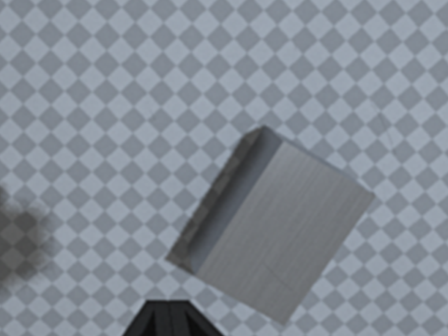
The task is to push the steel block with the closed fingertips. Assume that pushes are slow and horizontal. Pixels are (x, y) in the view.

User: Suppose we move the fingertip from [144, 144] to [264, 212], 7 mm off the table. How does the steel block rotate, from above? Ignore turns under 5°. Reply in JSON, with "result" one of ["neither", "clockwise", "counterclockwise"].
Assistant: {"result": "neither"}
